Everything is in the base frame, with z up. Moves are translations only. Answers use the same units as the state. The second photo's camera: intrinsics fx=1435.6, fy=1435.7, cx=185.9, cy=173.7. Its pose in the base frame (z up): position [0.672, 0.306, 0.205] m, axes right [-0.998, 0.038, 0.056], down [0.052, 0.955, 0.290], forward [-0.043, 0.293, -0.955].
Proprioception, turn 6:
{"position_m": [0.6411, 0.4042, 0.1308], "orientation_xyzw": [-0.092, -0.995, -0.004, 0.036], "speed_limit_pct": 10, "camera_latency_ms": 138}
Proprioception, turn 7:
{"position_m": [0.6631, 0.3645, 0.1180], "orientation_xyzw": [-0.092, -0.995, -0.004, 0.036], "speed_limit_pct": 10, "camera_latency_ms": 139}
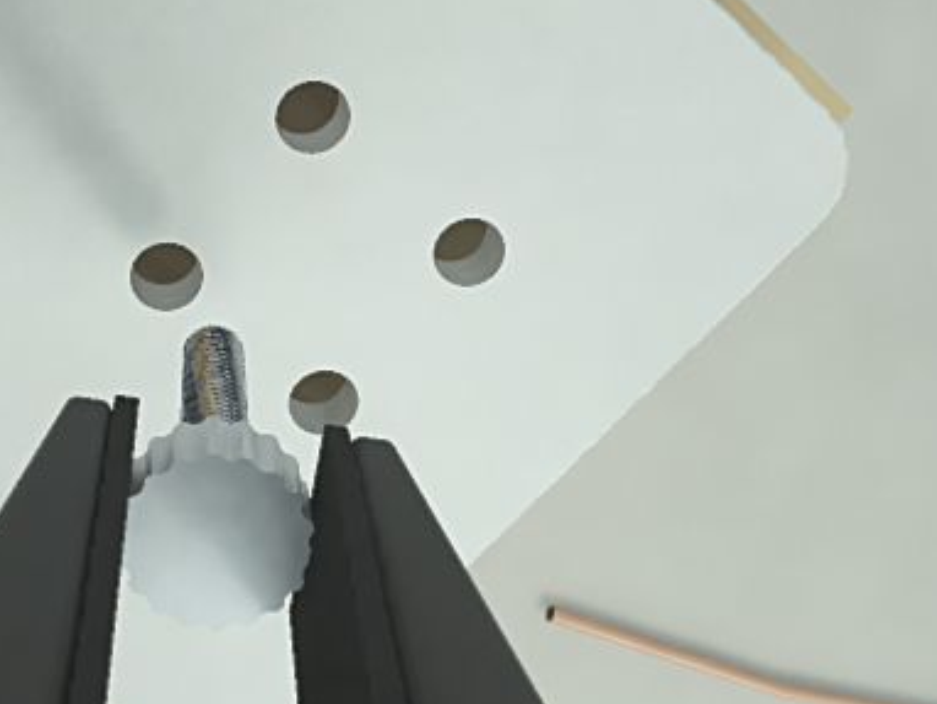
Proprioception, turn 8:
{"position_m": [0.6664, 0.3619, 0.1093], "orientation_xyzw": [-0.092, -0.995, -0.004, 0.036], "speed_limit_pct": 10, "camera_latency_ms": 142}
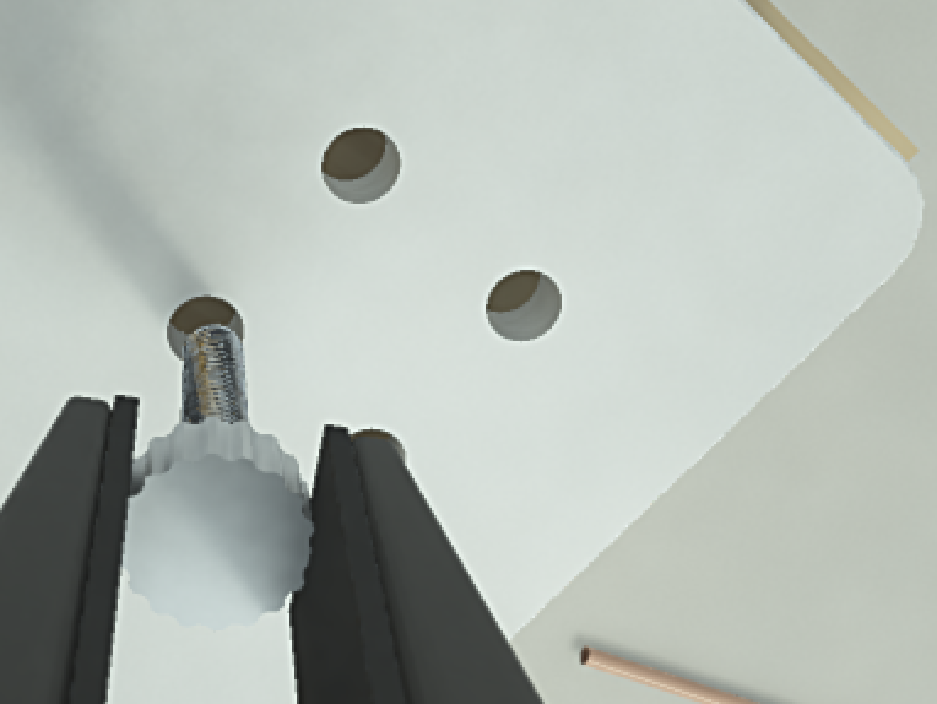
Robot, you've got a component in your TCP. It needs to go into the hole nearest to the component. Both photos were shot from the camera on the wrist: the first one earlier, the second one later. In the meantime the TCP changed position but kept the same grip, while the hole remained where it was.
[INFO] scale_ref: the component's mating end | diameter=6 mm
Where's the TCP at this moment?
[0.6664, 0.3619, 0.1093]
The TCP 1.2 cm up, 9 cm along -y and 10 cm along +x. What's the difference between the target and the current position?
[0.1000, -0.0900, 0.0120]
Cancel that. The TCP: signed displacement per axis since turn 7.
[0.0033, -0.0026, -0.0087]
